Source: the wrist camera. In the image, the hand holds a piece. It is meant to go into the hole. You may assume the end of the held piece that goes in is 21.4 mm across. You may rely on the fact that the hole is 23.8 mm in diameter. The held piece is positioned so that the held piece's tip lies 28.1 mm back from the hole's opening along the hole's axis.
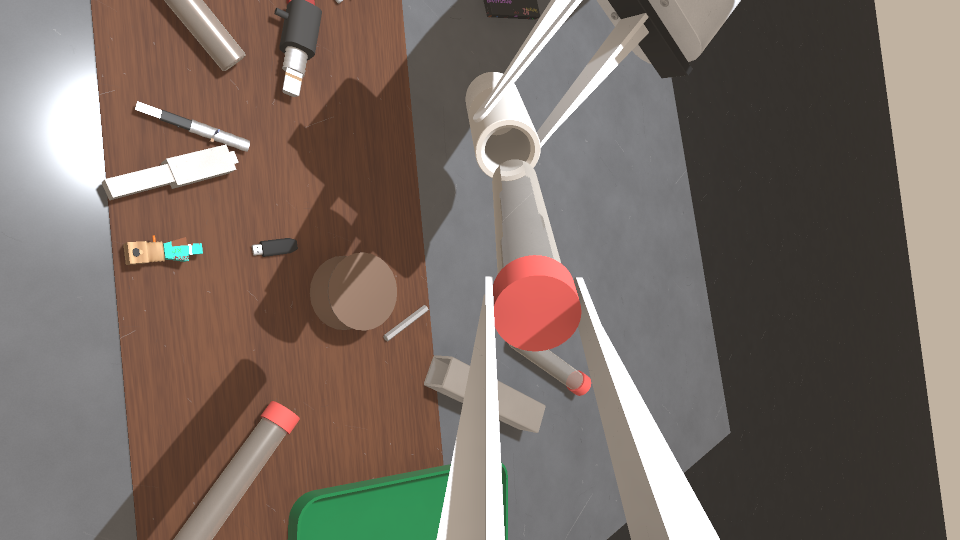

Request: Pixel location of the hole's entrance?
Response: (508, 151)
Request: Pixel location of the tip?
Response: (514, 180)
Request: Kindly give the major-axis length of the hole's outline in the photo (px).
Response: 47
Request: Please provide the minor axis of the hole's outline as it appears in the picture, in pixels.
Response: 43
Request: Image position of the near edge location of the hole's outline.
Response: (501, 130)
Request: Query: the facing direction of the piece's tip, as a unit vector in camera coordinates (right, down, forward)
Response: [0.00, -0.45, 0.89]
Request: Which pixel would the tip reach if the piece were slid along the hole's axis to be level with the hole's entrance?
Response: (507, 157)
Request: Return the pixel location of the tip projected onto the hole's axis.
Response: (515, 173)
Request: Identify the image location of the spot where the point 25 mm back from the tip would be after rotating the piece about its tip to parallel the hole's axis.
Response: (521, 204)
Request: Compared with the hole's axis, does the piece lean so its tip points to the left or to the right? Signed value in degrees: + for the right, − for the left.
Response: 2
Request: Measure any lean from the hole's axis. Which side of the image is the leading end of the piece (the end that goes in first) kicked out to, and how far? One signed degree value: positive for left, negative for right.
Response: -2°
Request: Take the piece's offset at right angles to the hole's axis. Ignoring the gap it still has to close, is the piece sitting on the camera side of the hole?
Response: No
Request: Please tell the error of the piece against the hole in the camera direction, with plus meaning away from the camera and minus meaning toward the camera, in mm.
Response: +3 mm
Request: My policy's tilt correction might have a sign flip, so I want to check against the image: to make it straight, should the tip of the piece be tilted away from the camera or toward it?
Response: The tip should be tilted toward the camera.
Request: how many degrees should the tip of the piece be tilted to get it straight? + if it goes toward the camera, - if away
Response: +8°
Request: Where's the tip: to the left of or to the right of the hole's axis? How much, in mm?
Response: 1 mm left
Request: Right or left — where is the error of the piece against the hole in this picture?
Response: Left
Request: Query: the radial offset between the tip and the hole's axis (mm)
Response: 3
